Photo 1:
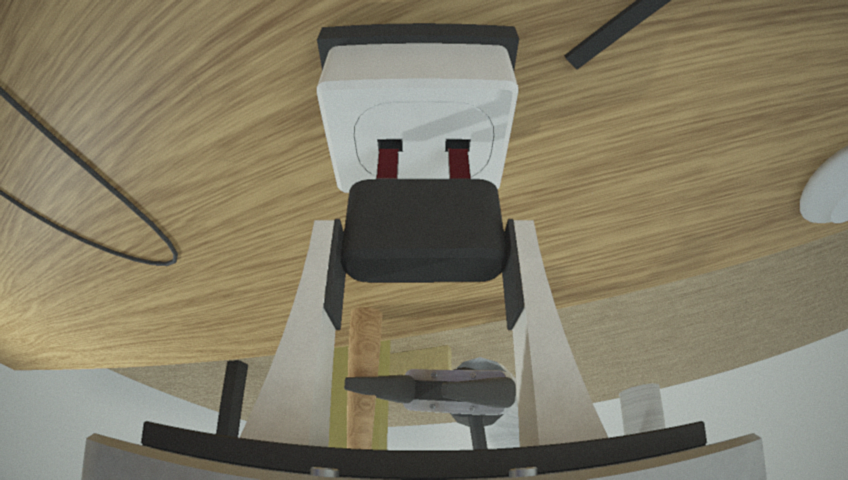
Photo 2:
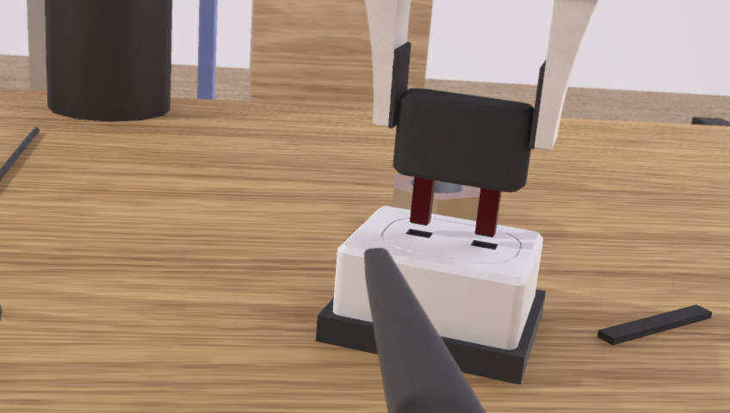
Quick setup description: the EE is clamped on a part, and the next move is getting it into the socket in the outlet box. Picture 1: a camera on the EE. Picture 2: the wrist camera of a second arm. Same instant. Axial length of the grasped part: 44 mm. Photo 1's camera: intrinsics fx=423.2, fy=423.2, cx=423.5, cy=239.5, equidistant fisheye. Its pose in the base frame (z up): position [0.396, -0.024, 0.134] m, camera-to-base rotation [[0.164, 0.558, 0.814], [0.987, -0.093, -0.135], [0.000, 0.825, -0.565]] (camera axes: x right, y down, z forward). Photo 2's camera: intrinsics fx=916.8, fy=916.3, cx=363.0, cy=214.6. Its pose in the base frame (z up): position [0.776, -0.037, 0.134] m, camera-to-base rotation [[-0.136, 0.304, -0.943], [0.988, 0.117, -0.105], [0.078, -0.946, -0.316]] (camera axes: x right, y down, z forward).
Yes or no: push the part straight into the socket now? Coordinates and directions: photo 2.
Yes. It's lined up and straight, so guide it straight in.

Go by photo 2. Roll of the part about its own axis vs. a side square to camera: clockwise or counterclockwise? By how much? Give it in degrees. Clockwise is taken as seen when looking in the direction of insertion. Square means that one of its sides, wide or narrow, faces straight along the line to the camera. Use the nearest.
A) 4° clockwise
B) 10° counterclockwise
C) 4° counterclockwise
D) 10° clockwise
D

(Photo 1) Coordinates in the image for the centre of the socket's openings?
[424, 145]

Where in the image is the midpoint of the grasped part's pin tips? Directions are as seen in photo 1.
[423, 152]

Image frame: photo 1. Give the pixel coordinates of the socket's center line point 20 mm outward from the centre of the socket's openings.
[424, 191]

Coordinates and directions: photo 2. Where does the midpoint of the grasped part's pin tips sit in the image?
[452, 228]

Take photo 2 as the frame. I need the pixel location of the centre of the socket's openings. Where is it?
[451, 239]

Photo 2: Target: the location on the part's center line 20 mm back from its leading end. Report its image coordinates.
[459, 170]

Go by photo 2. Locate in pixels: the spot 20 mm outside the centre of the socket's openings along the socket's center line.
[458, 181]

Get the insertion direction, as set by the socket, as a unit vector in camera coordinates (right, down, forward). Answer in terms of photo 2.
[-0.08, 0.95, 0.32]

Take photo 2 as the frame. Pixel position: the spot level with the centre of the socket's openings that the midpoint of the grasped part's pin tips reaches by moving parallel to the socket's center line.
[451, 238]

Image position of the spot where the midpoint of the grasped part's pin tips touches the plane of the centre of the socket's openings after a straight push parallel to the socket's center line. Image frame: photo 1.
[423, 144]

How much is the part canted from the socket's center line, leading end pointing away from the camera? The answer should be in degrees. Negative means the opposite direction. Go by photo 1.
0
